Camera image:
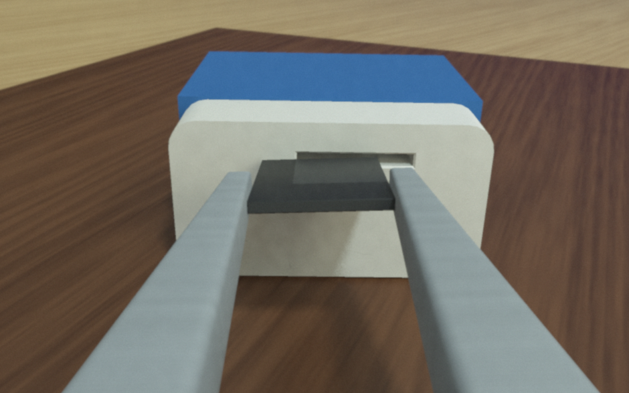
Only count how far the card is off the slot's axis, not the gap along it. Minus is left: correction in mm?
7 mm
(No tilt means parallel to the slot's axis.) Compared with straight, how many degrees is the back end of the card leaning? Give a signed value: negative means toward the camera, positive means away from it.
-9°
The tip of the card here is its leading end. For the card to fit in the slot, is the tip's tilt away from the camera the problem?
Yes
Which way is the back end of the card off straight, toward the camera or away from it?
Toward the camera, by 9°.
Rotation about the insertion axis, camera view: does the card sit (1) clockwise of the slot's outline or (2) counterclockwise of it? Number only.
2
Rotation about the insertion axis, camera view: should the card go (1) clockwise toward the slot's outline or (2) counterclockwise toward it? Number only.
1
